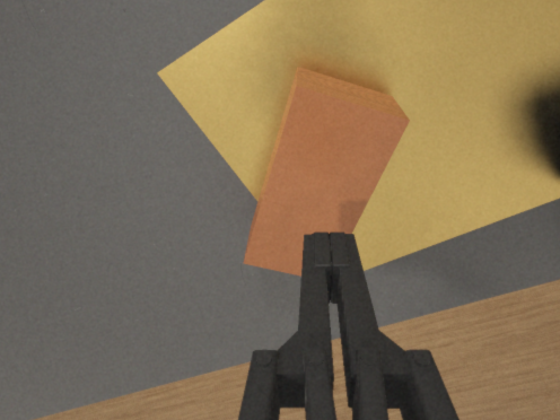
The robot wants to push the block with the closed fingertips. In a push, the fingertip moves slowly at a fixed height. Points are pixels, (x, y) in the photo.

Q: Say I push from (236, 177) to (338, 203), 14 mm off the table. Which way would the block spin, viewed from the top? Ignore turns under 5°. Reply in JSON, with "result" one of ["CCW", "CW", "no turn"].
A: {"result": "CCW"}
